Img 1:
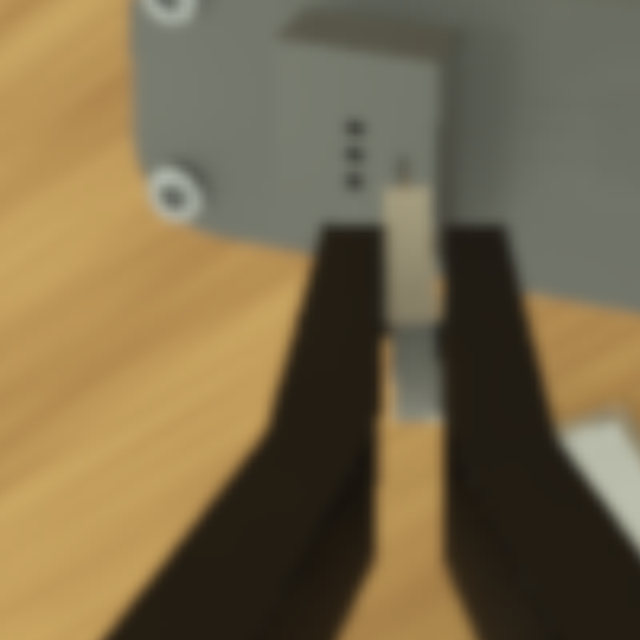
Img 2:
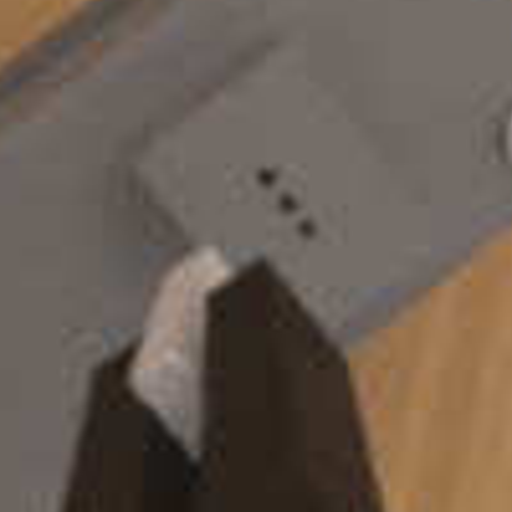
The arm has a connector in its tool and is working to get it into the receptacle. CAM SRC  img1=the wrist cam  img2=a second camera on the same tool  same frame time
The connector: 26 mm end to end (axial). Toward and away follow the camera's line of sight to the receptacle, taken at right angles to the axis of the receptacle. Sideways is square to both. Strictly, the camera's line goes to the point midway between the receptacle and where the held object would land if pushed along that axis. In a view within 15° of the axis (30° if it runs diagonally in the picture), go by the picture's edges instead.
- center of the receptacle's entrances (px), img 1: [354, 155]
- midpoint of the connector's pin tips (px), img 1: [404, 187]
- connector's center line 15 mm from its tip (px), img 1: [411, 289]
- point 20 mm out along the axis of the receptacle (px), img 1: [268, 269]
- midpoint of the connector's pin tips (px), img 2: [238, 266]
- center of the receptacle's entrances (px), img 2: [288, 204]
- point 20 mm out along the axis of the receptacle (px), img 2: [357, 259]
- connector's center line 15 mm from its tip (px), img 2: [215, 351]
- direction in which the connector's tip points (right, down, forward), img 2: [0.09, -0.24, 0.97]
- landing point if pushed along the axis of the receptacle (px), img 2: [226, 254]
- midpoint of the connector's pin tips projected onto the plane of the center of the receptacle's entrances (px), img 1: [419, 165]
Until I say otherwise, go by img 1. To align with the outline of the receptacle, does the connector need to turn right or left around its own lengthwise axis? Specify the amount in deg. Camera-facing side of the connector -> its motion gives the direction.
4° right
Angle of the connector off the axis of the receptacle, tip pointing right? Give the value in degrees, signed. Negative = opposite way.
-18
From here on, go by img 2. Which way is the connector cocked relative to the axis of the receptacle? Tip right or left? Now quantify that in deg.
17° right
